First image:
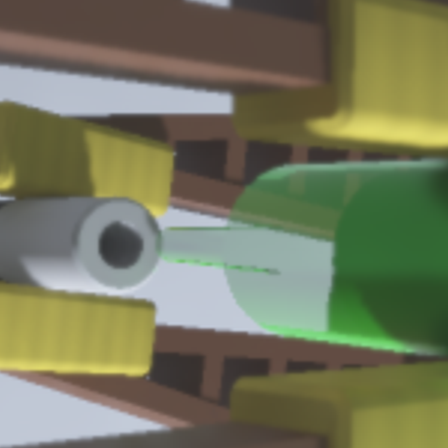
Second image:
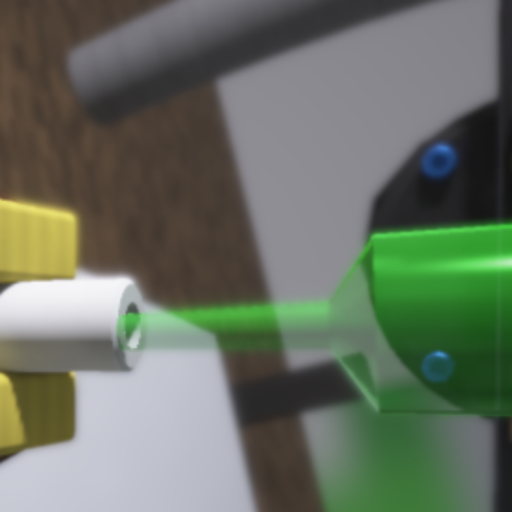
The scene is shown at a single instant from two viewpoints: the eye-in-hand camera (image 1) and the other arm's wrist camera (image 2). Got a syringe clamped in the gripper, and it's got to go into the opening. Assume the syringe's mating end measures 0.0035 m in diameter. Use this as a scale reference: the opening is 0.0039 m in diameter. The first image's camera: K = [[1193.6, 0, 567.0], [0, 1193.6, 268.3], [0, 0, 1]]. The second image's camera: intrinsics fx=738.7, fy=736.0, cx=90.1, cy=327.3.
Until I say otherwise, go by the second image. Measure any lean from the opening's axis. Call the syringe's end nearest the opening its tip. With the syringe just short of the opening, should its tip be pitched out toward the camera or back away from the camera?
Back away from the camera
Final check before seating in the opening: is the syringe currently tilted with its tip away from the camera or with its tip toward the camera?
It is tilted with its tip 2° toward the camera.
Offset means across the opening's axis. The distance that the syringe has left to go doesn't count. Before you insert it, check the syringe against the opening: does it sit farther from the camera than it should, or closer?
Closer
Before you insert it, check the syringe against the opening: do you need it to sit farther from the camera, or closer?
Farther
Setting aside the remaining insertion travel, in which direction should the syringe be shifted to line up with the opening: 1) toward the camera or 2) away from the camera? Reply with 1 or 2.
2
